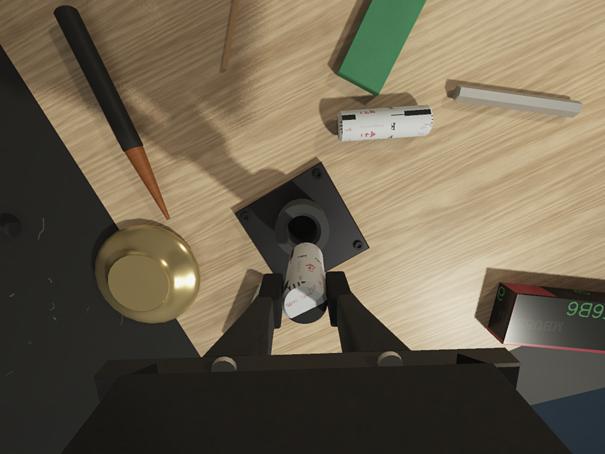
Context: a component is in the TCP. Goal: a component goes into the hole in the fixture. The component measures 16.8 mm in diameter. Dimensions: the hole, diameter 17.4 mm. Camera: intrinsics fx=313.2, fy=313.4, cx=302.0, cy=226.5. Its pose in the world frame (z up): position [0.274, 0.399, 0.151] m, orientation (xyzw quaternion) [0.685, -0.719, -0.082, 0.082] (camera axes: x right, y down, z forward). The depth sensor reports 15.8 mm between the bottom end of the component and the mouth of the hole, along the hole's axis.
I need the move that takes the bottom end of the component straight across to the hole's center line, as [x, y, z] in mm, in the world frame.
[9.9, 1.7, 0.0]

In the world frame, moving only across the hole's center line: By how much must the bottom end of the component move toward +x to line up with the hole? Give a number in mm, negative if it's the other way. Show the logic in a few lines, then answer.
Move to the right ≈ -1.7 mm, along [-0.01, -1.00, 0.00]
Move further from the camera ≈ -9.9 mm, along [-1.00, 0.01, 0.00]
x: -1.7 × -0.01 + -9.9 × -1.0 = 9.9 mm
=> +9.9

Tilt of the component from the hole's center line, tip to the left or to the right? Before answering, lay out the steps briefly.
Tip at (306, 257)
50 mm back along its center line: (304, 303)
If it were straight, that would be at (309, 302)
The difference has a component of 4.9 px to the left
At about 2.78 px/mm, that's 4.9 / 2.78 = 1.8 mm
Its back end leans asin(1.8 / 50) = 2° that way, so its tip points to the right
=> Right

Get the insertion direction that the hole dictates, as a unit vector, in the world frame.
[0.00, 0.00, -1.00]

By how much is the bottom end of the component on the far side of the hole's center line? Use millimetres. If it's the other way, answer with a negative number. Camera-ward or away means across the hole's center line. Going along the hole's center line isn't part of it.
+9.9

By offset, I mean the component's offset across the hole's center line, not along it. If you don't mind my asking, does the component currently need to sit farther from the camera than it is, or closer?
closer

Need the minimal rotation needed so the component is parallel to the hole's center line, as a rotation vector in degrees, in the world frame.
[2, 0, 0]

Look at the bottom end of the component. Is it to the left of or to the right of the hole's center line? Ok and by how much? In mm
Right, 1.7 mm

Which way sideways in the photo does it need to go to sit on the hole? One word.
left
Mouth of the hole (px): (302, 231)
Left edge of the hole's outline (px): (286, 232)
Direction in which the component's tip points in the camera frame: [0.03, -0.23, 0.97]
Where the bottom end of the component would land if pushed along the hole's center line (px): (305, 248)
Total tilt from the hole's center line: 2°
